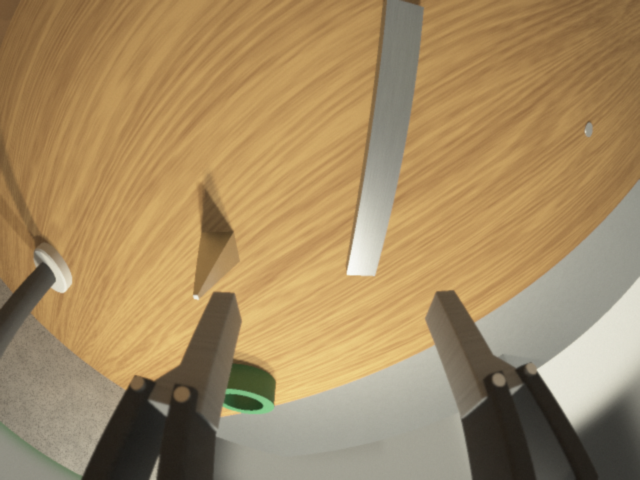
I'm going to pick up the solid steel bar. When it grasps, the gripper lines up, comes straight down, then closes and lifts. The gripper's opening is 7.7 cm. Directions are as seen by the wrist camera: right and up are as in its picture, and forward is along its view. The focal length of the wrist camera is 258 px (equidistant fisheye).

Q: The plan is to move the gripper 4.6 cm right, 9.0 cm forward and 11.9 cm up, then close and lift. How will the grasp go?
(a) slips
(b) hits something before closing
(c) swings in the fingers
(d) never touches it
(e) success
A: a

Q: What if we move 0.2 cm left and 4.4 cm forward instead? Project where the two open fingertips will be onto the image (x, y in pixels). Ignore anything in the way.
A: (259, 287) and (395, 287)

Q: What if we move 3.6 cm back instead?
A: (198, 341) and (477, 334)

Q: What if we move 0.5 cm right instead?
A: (252, 309) and (441, 306)

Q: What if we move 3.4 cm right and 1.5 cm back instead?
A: (327, 322) and (514, 306)
